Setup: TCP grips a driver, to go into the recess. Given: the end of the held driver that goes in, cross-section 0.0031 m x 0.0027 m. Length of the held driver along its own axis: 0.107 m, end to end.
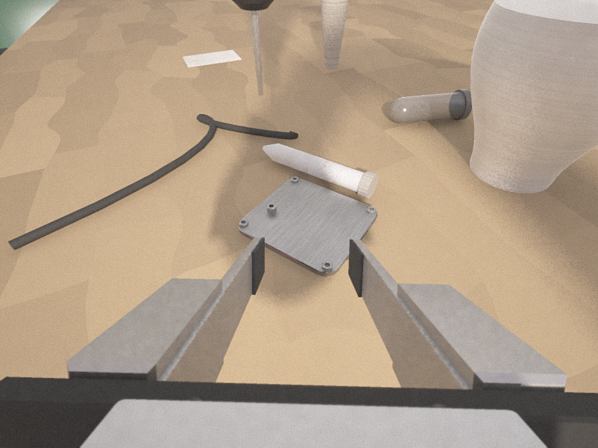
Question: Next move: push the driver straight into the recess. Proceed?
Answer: No. Swing the driver's tail end 3 degrees away from the viewer, pivoting on its tip. Twist it 18 degrees anticlockwise, as seen from its tail end. Then guide it straight in.
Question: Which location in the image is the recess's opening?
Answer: (271, 205)
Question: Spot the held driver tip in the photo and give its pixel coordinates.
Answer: (260, 94)
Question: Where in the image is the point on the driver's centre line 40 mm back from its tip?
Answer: (253, 2)
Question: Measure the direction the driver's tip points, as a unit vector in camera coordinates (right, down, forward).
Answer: [-0.01, 0.69, 0.72]
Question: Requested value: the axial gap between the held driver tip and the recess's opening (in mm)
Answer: 74.9 mm
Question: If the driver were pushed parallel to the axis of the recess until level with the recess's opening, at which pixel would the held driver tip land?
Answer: (271, 205)
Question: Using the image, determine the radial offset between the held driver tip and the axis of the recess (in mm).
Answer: 0.5 mm
